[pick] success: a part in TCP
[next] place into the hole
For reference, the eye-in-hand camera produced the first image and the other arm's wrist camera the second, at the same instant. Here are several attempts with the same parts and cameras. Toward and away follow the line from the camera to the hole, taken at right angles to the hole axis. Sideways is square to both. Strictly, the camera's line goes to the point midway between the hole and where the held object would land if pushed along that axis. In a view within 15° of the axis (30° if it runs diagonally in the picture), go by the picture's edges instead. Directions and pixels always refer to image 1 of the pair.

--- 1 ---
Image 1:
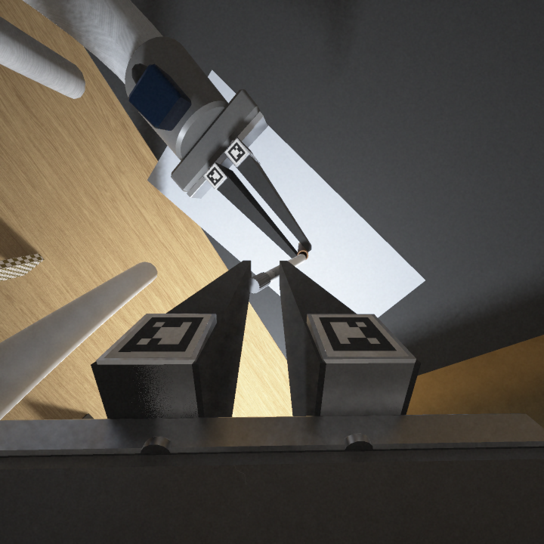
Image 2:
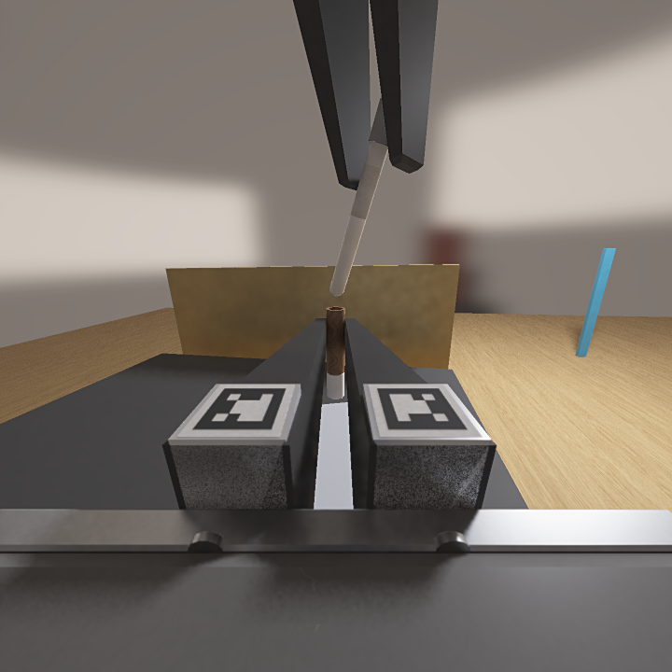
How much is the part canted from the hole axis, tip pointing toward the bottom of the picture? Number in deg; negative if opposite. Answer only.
1
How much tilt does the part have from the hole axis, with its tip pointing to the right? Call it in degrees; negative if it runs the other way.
21
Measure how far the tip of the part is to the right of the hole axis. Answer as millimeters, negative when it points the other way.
0
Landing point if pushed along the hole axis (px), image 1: (303, 255)

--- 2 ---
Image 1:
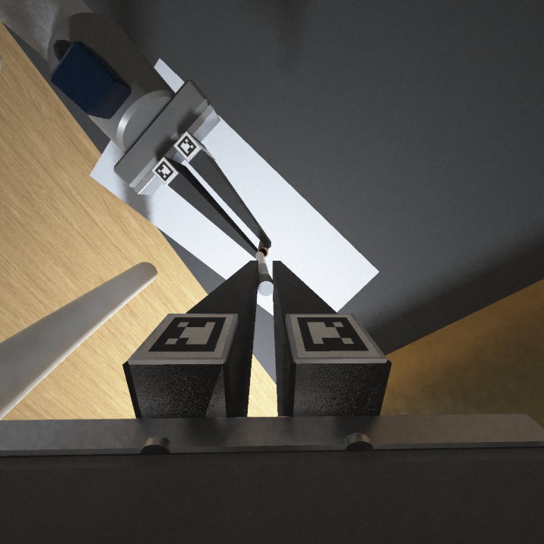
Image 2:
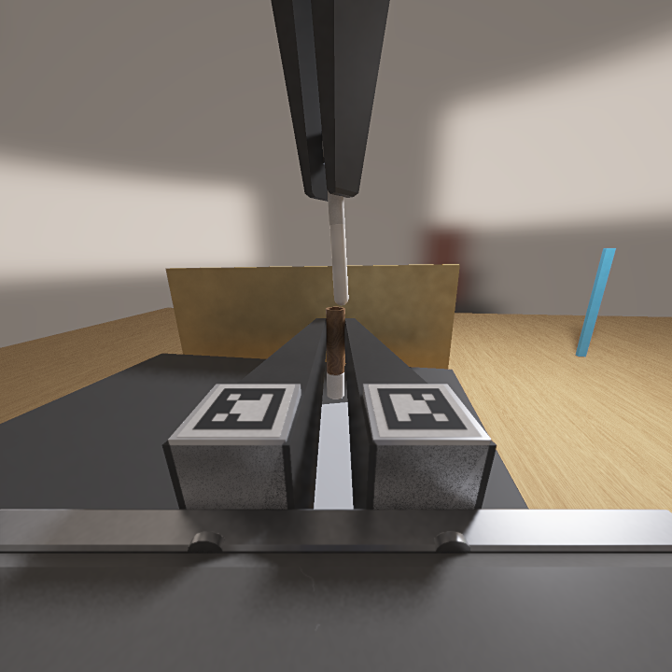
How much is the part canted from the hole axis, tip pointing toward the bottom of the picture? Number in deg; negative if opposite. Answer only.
0
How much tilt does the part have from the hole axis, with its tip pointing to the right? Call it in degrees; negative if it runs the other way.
-5
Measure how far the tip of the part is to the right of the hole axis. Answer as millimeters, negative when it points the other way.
-3
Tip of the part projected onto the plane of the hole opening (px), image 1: (259, 254)

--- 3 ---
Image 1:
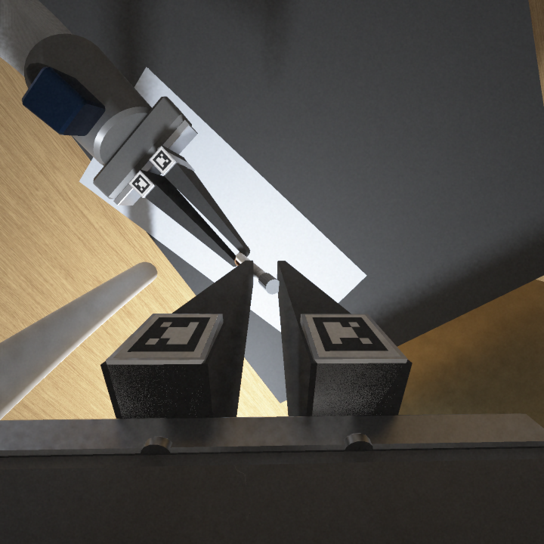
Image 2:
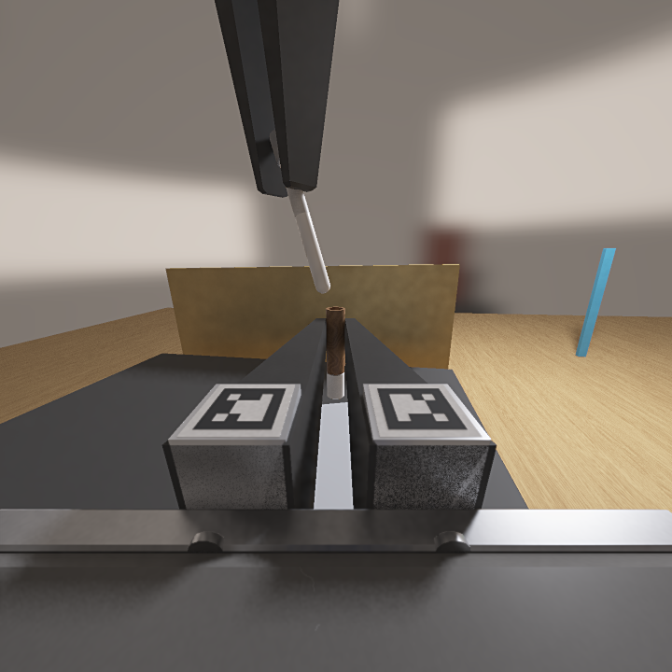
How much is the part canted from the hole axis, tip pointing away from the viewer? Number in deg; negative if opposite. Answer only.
11
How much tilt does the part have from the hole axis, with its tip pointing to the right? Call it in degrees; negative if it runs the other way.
-19
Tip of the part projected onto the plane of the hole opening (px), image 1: (240, 253)
